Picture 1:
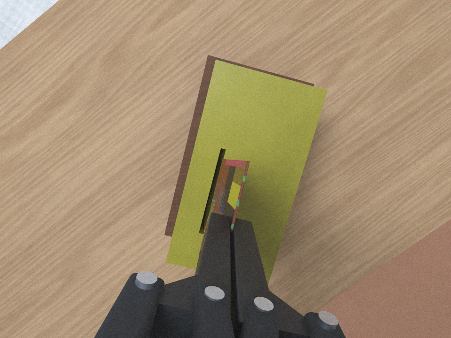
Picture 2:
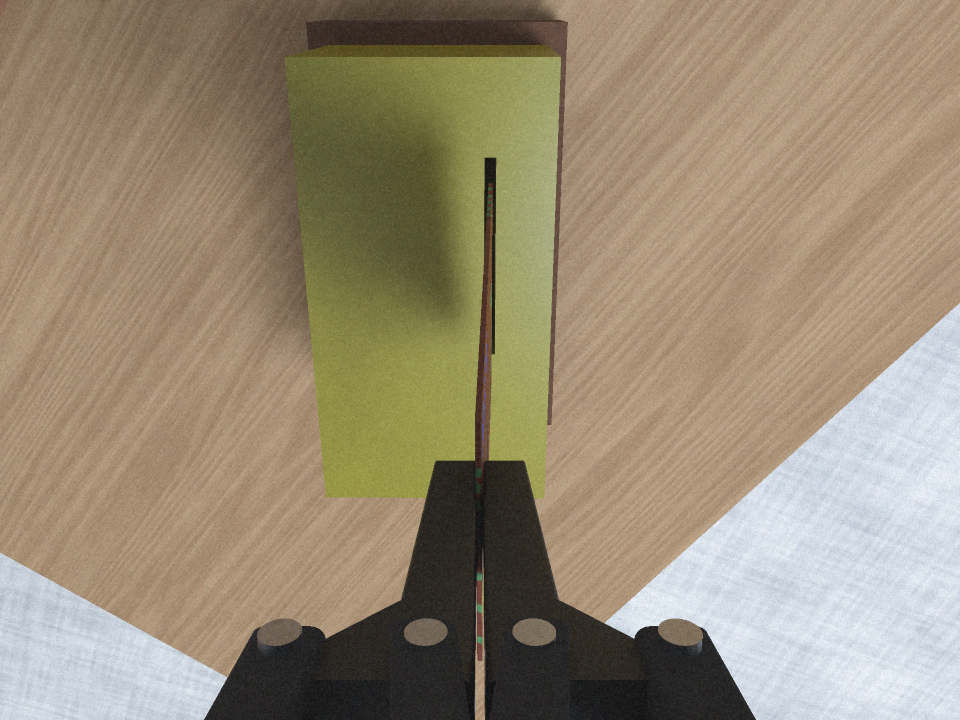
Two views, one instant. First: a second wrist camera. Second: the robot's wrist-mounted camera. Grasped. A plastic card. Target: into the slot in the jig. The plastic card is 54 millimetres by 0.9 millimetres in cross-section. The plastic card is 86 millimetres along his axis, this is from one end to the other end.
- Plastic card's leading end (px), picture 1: (211,206)
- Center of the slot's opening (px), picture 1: (212,192)
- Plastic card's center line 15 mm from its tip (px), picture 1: (213,210)
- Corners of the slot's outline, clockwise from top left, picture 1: (220,148), (225,149), (203,234), (198,233)
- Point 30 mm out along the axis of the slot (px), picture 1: (212,206)
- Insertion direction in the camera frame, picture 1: [-0.04, -0.20, 0.98]
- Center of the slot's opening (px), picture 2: (489,261)
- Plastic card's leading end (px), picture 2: (490,287)
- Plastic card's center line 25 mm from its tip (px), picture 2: (487,343)
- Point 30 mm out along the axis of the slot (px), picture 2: (489,297)
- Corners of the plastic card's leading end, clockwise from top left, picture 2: (488,188), (492,188), (491,372), (488,372)
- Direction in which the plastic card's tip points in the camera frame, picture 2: [0.03, -0.56, 0.82]
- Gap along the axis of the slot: 26 mm
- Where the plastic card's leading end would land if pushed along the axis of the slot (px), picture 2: (490,256)
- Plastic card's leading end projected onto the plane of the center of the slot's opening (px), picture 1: (211,194)

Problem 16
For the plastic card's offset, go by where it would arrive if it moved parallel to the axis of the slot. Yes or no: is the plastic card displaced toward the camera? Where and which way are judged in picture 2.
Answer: Yes

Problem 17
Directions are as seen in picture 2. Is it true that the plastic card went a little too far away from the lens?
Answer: No

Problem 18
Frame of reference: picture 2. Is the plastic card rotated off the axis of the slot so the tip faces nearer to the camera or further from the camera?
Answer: Nearer

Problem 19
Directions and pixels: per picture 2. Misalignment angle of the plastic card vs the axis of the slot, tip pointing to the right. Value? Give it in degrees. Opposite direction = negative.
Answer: 1
